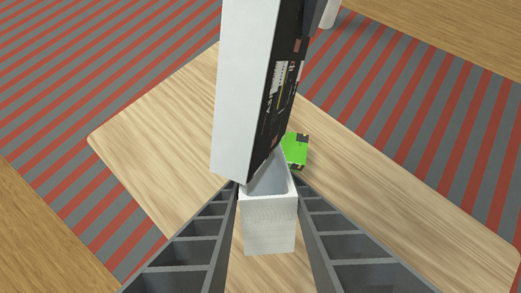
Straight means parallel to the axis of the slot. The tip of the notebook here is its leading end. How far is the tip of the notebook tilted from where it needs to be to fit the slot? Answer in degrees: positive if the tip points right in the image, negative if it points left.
-12.3°

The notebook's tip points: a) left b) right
a

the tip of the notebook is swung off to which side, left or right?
left

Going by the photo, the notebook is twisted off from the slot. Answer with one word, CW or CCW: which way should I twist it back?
CCW

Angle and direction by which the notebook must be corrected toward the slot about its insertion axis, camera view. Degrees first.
24.6° counterclockwise

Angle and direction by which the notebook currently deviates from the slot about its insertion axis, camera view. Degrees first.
24.6° clockwise

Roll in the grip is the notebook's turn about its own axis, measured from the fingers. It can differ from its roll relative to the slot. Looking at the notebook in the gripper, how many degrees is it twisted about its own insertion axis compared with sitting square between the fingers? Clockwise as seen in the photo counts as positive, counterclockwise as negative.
-28.3°

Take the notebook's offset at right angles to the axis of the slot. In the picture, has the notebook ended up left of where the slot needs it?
Yes
